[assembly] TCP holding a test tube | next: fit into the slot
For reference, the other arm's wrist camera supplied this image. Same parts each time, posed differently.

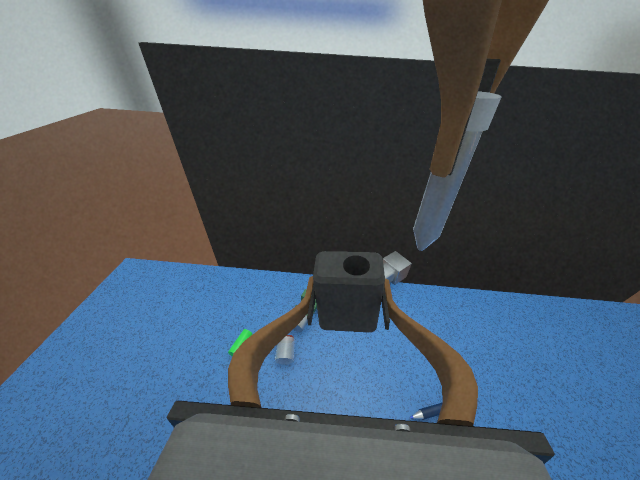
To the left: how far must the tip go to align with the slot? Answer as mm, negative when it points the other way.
30.6
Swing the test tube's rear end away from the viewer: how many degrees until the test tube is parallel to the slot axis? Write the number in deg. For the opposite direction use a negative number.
-2
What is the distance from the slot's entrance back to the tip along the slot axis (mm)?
13.2

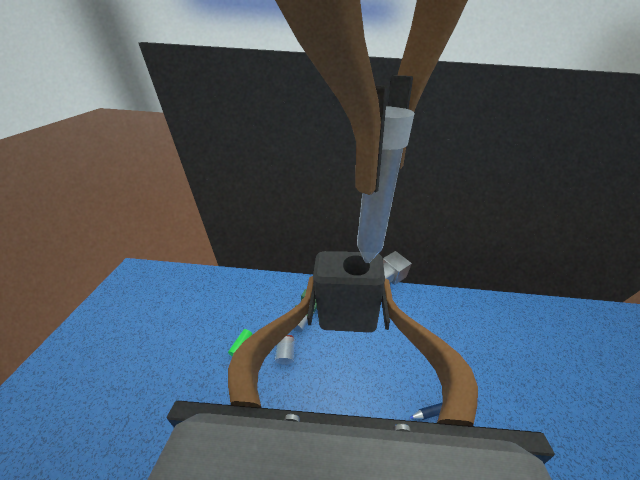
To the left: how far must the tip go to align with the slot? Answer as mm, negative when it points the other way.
5.5
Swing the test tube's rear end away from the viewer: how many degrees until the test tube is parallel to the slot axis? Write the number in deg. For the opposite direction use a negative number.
-1
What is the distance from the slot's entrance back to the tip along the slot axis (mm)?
10.5

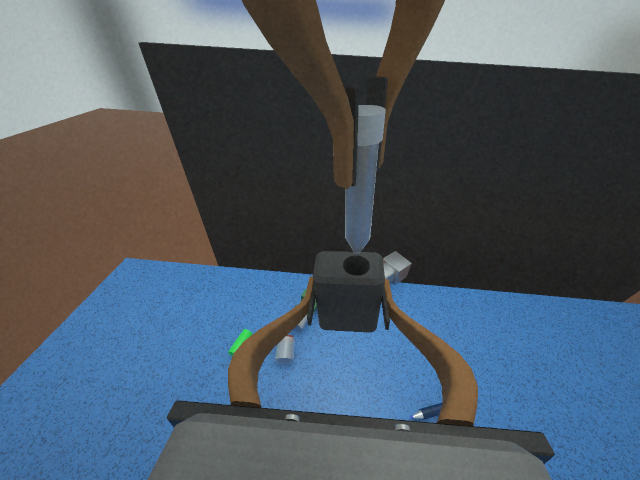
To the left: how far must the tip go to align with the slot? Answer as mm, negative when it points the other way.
0.0
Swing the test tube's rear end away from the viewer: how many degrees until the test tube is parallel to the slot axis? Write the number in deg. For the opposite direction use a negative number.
0
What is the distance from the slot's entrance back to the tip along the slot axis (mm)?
9.9

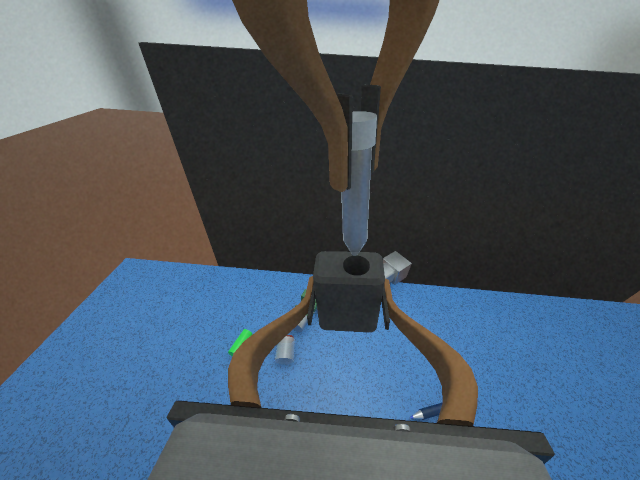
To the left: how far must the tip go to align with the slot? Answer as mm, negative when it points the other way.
-1.0
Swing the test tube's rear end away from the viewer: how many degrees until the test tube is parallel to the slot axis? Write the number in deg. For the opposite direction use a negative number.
-1
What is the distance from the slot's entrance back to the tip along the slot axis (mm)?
7.3

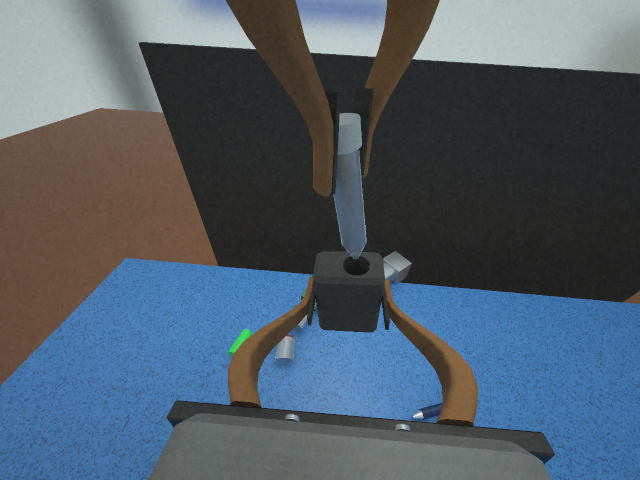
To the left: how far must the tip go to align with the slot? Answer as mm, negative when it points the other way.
-0.4
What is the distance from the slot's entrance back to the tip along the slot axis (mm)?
8.1

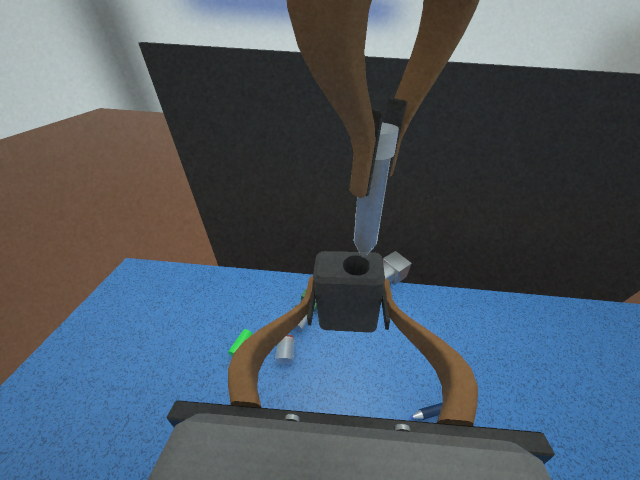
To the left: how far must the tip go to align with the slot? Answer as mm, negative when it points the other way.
3.6
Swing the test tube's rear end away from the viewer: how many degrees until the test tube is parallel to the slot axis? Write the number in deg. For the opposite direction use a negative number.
-1
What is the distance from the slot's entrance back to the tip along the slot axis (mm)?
2.2

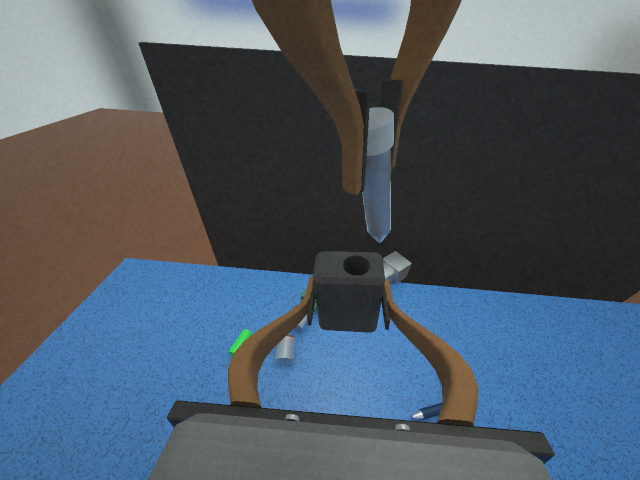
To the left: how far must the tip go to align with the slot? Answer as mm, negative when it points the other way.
11.3
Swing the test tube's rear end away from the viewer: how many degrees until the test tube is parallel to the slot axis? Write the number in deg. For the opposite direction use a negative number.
12
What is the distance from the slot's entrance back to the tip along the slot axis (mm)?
10.2

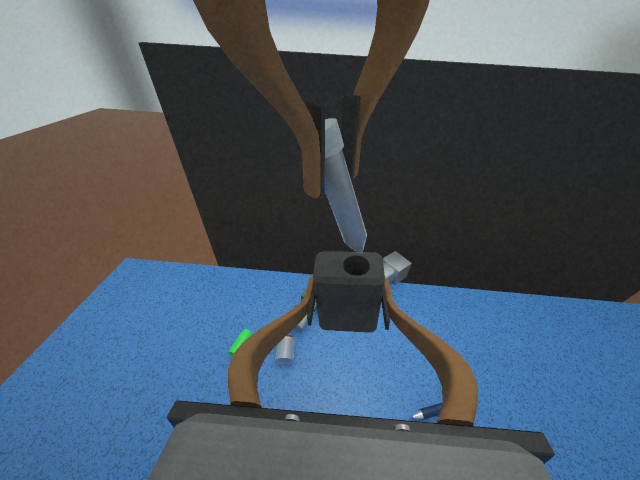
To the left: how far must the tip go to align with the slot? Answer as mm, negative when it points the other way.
1.6
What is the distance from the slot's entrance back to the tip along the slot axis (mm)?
6.5
